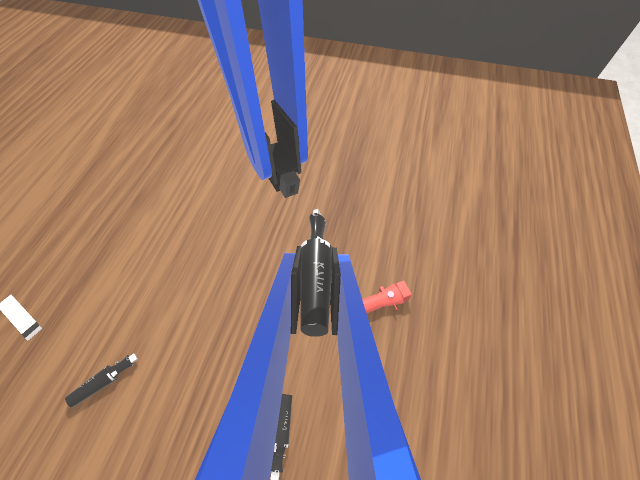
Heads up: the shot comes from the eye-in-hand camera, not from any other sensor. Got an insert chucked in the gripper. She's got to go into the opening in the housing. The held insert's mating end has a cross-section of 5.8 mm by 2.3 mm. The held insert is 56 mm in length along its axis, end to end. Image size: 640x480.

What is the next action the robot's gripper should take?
Tilt the insert's tail end 24.2° right and 24.1° farther from the camera, pivoting on its tip. Twist it 26.3° clockwise, as seen from its tail end. Move the insert 3.9 mm left and 1.5 mm farther from the camera. Then push it straight in.
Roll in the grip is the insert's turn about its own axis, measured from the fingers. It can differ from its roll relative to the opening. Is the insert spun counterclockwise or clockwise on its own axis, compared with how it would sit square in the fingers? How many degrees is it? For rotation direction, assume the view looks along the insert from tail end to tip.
Hard to tell from this view: somewhere between 17.0° counterclockwise and 54.0° counterclockwise. A closer look or another angle would help.
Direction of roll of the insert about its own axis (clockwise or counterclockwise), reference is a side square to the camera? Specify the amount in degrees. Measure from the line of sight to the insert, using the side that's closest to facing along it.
Hard to tell from this view: probably between 2.0° counterclockwise and 39.0° counterclockwise. A closer look or another angle would help.
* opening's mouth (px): [292, 189]
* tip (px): [318, 213]
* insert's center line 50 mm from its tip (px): [314, 313]
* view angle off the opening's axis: 58.5°
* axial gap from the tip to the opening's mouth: 18.9 mm
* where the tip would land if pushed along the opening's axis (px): [298, 183]
